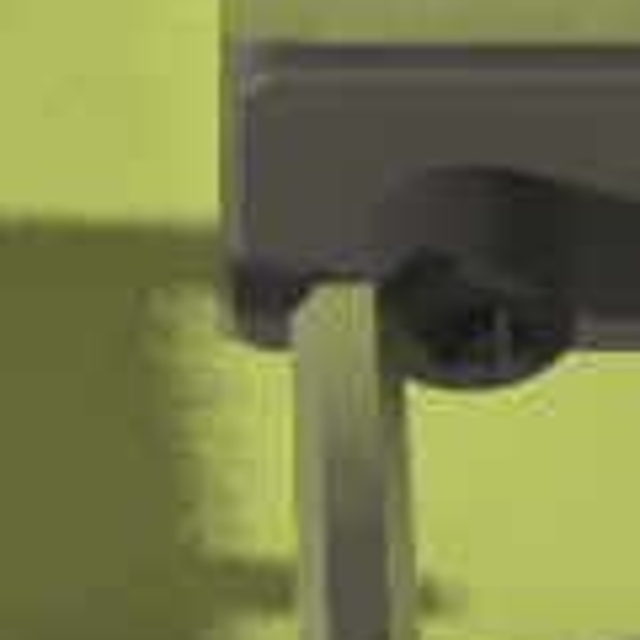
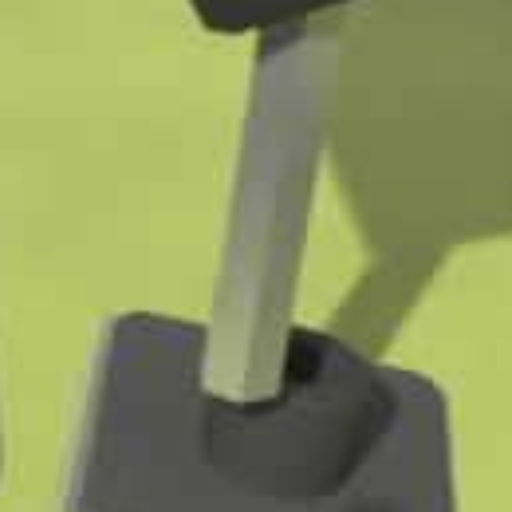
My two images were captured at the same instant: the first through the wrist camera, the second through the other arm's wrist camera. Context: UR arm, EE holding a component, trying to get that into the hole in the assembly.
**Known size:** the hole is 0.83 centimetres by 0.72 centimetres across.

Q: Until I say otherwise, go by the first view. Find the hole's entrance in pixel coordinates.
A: (474, 339)
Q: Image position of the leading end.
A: (345, 311)
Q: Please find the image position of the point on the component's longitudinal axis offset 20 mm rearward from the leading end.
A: (355, 560)
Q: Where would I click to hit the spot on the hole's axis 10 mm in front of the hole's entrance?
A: (483, 463)
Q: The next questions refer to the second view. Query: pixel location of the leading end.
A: (238, 385)
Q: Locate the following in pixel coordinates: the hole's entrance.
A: (300, 361)
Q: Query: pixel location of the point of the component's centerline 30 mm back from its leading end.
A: (294, 61)
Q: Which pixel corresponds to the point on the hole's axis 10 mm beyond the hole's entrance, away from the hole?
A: (328, 264)
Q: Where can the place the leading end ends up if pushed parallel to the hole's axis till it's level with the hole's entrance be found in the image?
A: (234, 400)
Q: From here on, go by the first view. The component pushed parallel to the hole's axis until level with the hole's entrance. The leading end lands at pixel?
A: (345, 292)
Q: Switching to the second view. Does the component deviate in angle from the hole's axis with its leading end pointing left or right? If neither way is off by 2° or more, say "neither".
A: right
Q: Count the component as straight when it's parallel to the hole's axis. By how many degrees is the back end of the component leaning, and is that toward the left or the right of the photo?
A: 5°, toward the left.
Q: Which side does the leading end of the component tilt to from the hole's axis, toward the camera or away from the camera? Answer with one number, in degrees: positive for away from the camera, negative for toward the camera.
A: 1
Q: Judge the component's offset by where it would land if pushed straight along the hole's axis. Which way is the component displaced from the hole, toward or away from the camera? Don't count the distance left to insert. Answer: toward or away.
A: toward
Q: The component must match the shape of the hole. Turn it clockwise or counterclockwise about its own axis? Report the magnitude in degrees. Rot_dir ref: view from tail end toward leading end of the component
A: clockwise, 3°
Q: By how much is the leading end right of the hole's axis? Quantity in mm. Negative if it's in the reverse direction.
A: -4.7
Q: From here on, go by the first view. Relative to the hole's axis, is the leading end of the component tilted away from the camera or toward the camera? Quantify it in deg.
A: away, 5°
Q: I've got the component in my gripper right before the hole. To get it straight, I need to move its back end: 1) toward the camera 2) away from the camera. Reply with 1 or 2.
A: 2
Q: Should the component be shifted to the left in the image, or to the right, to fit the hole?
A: It should be shifted to the right.
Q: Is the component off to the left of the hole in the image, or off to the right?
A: It's off to the left.
